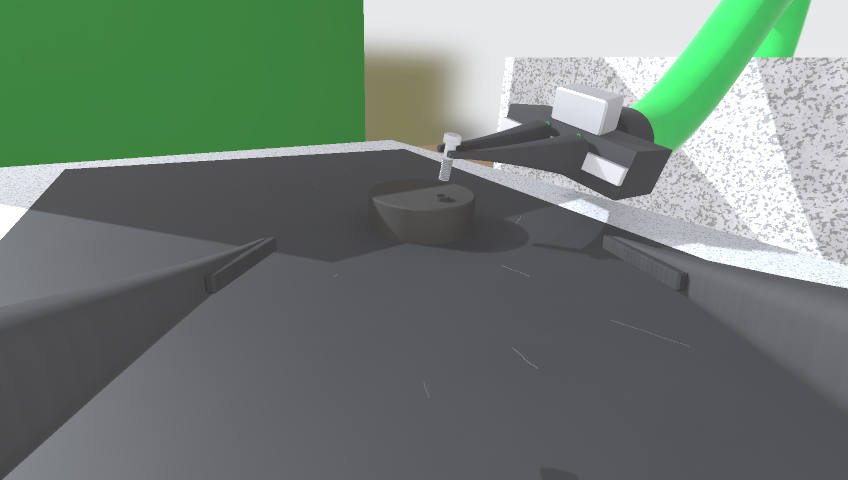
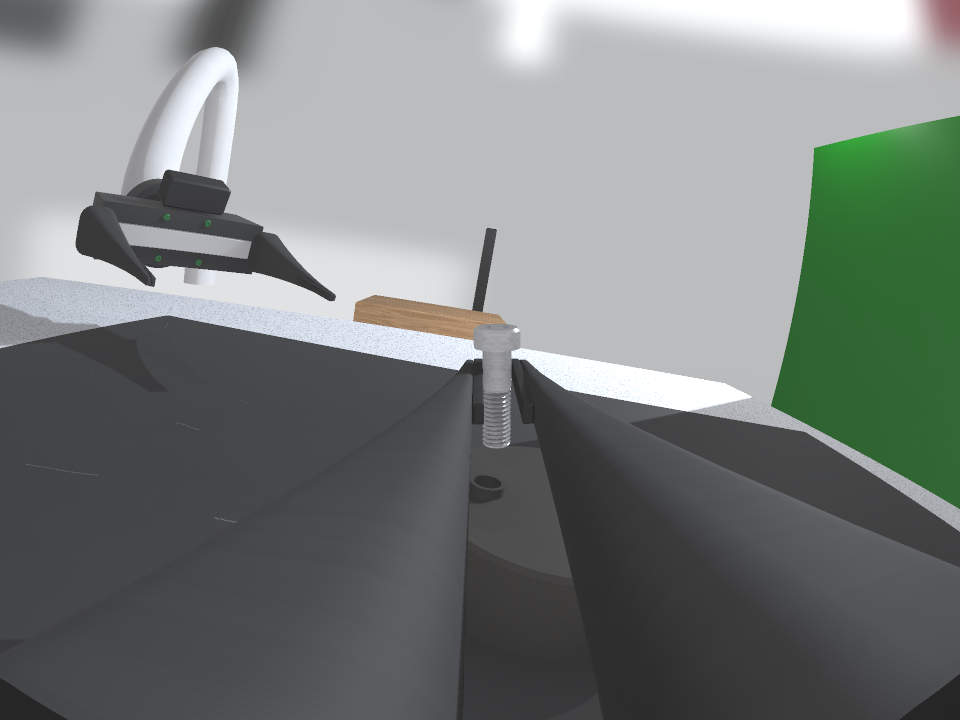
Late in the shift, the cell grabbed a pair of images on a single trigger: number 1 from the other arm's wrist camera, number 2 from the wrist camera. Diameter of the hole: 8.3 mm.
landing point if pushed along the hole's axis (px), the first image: [442, 195]
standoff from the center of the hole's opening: 12.6 mm
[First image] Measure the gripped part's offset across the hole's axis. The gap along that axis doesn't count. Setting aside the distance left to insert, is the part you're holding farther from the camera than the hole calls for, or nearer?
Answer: Farther
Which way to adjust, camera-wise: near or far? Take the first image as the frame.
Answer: Near.
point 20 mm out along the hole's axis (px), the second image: [500, 418]
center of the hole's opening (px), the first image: [442, 195]
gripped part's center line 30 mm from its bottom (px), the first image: [452, 139]
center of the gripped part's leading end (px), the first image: [443, 179]
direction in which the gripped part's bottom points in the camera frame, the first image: [-0.18, 0.85, 0.50]
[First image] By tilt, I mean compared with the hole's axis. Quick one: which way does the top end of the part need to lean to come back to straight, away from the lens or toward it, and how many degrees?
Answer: Away from the lens, 6.7°
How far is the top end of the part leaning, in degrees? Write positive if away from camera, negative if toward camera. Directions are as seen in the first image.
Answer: -6.7°
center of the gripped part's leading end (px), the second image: [496, 443]
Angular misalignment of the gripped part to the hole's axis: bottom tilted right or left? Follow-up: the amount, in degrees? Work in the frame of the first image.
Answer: left, 8.0°
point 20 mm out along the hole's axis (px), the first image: [443, 169]
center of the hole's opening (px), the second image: [487, 481]
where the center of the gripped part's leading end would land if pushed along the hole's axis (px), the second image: [488, 482]
